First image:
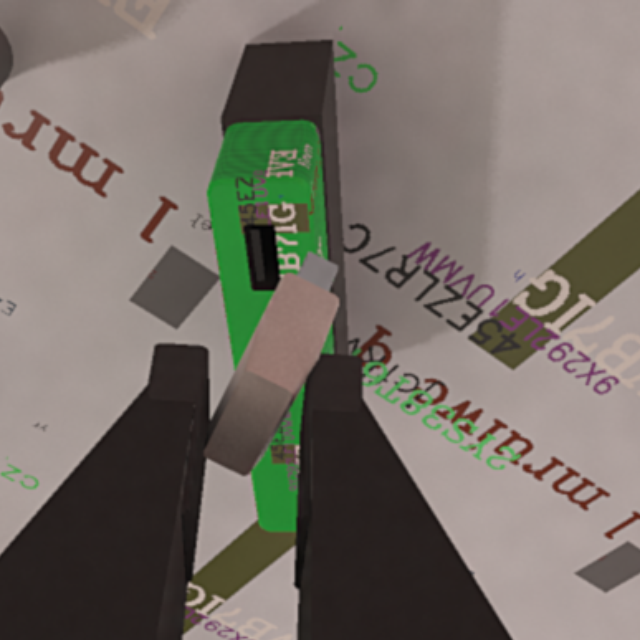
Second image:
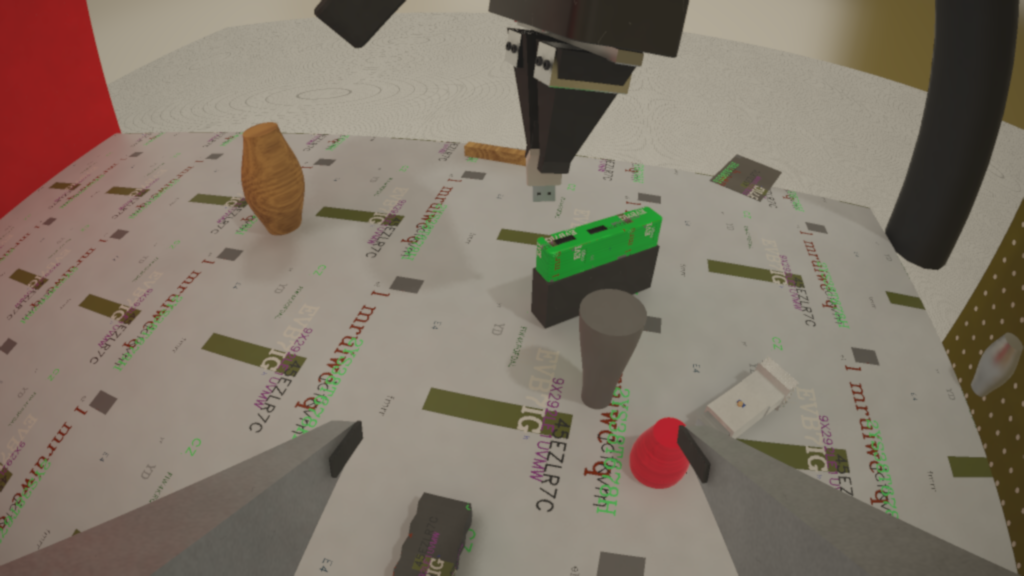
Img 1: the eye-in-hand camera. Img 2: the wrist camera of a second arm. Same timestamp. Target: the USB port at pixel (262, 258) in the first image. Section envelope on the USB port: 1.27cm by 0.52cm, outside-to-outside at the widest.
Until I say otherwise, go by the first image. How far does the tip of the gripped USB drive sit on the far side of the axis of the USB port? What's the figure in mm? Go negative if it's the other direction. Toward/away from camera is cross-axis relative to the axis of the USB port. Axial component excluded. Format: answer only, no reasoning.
-11.0
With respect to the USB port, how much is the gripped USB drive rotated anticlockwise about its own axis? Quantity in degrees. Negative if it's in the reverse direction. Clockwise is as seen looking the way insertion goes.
-27
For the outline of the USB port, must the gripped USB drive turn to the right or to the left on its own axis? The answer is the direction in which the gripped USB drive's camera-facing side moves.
Left
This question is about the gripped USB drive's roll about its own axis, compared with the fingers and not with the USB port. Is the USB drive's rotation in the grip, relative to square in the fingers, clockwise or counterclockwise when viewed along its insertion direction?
Clockwise
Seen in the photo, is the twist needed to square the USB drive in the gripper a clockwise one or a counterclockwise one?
It's a counterclockwise twist.
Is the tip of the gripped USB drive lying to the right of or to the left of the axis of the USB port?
Right
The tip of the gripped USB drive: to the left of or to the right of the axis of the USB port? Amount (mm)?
Right, 7.1 mm
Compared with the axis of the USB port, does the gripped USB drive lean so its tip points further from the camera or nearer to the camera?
Further
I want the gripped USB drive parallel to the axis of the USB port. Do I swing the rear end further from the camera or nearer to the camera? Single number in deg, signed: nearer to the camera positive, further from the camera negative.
-5
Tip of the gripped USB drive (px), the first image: (305, 293)
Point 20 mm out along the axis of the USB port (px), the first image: (247, 333)
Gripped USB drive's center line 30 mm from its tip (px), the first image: (248, 421)
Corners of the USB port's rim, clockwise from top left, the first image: (242, 224), (275, 223), (282, 290), (251, 291)
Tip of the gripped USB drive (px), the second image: (543, 199)
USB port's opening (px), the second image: (564, 239)
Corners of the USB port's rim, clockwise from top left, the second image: (552, 240), (571, 234), (577, 239), (557, 245)
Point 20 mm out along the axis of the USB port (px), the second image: (567, 208)
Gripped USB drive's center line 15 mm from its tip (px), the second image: (543, 177)
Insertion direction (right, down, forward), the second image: [-0.01, 0.77, 0.64]
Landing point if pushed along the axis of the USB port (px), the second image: (542, 235)
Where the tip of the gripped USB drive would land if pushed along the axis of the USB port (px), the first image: (317, 206)
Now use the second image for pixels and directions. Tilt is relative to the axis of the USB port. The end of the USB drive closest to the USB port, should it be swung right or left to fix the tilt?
It should be swung left.
